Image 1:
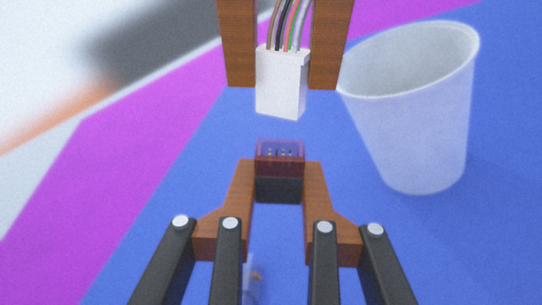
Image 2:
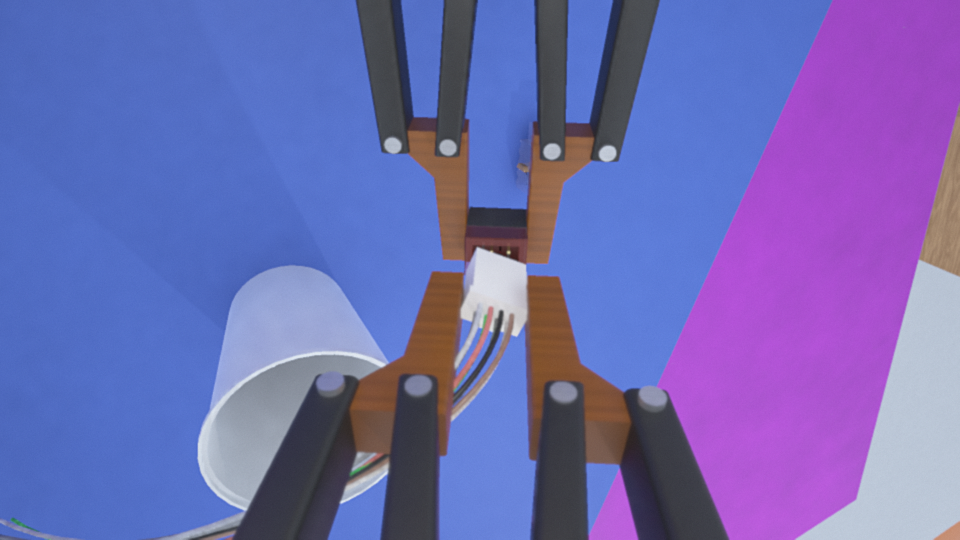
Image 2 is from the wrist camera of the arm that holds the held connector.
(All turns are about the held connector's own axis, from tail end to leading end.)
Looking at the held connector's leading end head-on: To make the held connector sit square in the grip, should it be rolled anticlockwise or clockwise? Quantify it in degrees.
20° clockwise

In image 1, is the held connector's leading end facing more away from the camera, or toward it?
away

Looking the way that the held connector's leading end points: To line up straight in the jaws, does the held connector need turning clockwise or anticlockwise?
anticlockwise

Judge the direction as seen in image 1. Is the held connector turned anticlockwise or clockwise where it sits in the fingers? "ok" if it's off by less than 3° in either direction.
clockwise
